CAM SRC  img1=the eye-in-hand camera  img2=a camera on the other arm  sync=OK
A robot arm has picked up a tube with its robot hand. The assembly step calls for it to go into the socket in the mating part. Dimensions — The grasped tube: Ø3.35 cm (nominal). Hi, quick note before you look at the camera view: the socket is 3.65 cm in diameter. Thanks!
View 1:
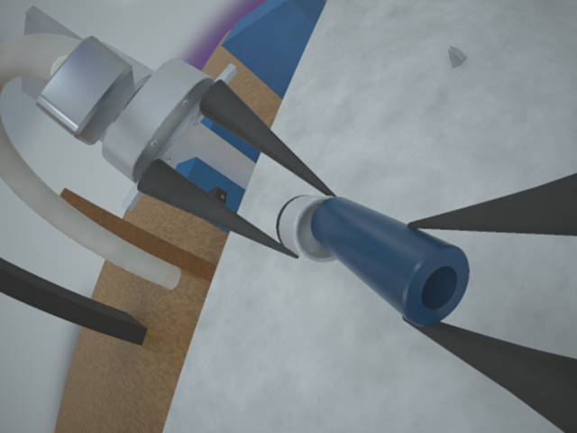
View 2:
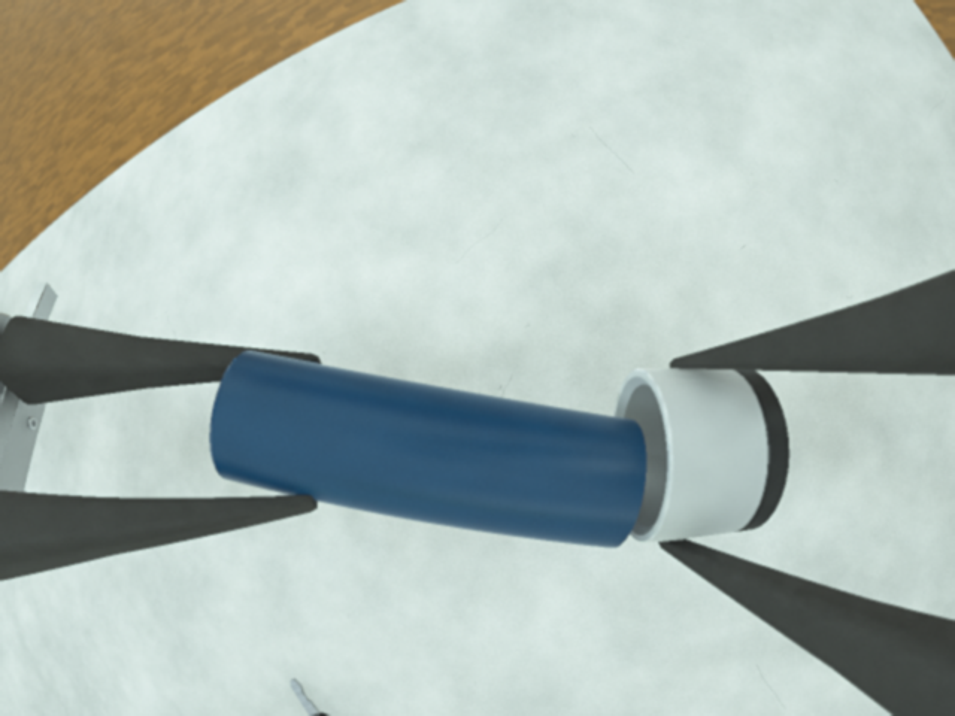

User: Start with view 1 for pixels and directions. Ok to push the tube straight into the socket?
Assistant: Not yet. Tilt the tube's back end 10 degrees up in the image and 4 degrees farther from the camera, pivoting on its leading end. Shift the tube 6.3 mm down in the image and 3.7 mm closer to the camera. Then slide it straight in.
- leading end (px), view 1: (335, 222)
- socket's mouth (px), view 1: (325, 230)
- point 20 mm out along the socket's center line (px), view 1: (341, 234)
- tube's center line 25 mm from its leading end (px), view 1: (353, 233)
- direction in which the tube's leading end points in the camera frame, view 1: [-0.27, -0.23, 0.94]
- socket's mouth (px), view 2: (636, 456)
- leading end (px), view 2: (620, 483)
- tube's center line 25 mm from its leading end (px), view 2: (525, 470)
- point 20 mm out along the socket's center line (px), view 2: (559, 459)
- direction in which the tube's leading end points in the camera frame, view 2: [0.98, 0.18, 0.05]
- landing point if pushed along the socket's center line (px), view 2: (634, 482)
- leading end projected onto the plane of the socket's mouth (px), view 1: (332, 222)
